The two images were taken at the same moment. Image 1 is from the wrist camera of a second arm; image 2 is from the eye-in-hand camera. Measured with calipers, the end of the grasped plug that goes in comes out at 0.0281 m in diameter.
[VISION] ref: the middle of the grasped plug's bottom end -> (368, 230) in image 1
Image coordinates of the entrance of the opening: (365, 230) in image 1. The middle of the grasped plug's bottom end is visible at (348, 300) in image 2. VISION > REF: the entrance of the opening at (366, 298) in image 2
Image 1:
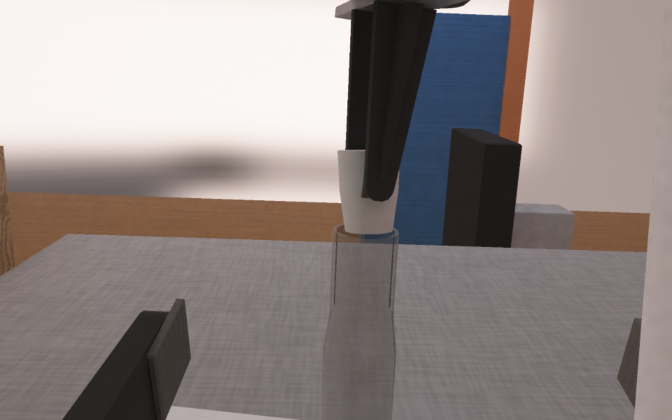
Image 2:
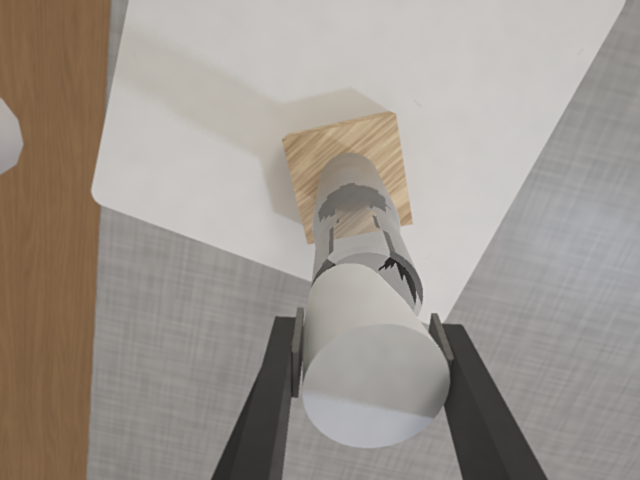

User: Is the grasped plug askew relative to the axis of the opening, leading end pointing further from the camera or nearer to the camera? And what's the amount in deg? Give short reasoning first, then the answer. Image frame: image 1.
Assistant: Leading end at (368, 230)
10 mm back along its center line: (368, 209)
If it were straight, that would be at (369, 210)
The difference has a component of 0.5 px further from the camera
At about 0.48 px/mm, that's 0.5 / 0.48 = 1.0 mm
Its tail end leans asin(1.0 / 10) = 6° that way, so its leading end points nearer to the camera
So: 6° nearer
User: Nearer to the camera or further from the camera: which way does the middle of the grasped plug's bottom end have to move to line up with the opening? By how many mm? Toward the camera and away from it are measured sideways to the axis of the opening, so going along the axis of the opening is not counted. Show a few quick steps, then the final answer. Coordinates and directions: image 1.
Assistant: Image 1: leading end at (368, 230), opening at (365, 230)
Image 2: leading end at (348, 300), opening at (366, 298)
Let g be the gap along the axis, d the offset away from image 1's camera, and s the offset to the right in image 1
s ≈ 1.5 mm
In image 1 it looks 0.1 mm out along the axis: 0.96 g + 0.26 d = 0.1
In image 2 it looks -5.1 mm across the axis (right is positive): 0.89 d - 0.46 s = -5.1
Solving: g = 1.4 mm, d = -5.0 mm
So: 5.0 mm further
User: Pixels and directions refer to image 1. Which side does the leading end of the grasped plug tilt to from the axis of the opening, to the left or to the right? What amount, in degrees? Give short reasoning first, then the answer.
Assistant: Leading end at (368, 230)
10 mm back along its center line: (368, 209)
If it were straight, that would be at (369, 210)
The difference has a component of 1.1 px to the left
At about 2.1 px/mm, that's 1.1 / 2.1 = 0.5 mm
Its tail end leans asin(0.5 / 10) = 3° that way, so its leading end points to the right
So: 3° right
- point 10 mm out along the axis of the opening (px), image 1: (366, 210)
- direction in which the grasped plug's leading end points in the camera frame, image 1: [0.01, 0.99, 0.12]
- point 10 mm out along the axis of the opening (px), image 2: (368, 316)
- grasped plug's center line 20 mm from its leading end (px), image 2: (360, 338)
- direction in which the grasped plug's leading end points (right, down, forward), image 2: [-0.08, -0.32, 0.94]
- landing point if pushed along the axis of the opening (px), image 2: (348, 297)
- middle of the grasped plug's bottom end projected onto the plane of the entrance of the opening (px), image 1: (368, 233)
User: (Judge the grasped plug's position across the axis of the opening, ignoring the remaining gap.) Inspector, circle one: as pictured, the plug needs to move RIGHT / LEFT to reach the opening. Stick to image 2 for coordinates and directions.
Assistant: Right
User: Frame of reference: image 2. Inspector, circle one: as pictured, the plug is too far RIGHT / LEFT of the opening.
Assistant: Left
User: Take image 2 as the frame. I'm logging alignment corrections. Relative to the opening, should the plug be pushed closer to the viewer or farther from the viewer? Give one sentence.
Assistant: It should be pushed farther from the viewer.
